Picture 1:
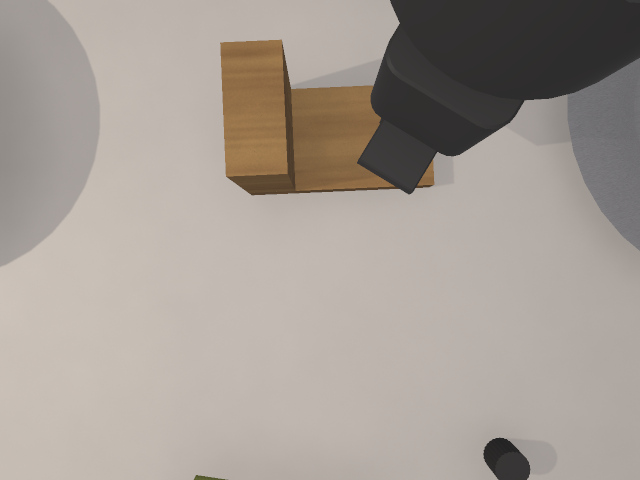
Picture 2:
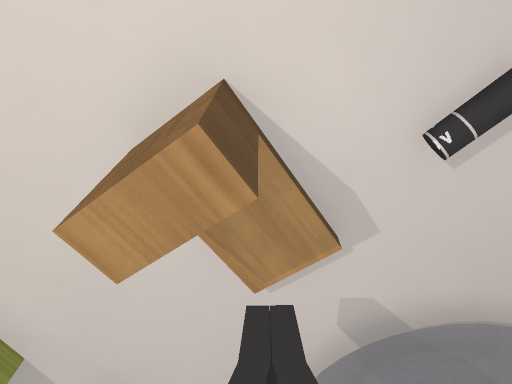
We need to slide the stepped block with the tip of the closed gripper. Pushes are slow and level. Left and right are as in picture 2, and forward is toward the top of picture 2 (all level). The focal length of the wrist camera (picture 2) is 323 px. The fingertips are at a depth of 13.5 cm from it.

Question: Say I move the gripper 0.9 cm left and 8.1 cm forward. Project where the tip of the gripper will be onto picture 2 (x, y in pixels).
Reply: (244, 139)

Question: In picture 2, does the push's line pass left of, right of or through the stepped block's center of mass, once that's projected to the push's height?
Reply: Right of it

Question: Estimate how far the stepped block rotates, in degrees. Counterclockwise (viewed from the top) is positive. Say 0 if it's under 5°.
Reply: 27
